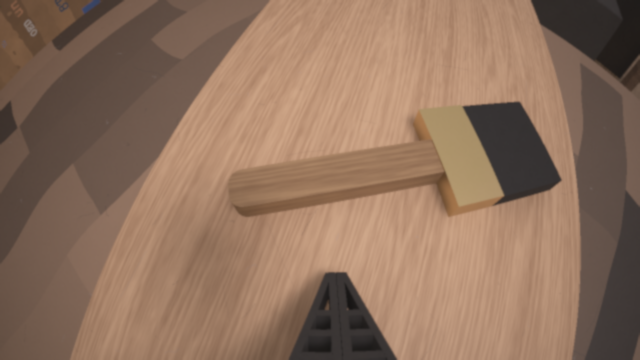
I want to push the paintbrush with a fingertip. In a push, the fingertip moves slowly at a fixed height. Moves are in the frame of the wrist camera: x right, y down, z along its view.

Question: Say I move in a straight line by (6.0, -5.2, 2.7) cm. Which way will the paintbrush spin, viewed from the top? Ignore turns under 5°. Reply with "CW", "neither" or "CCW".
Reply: neither

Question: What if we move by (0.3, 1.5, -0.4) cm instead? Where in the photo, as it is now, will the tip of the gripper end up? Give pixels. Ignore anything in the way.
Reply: (343, 319)
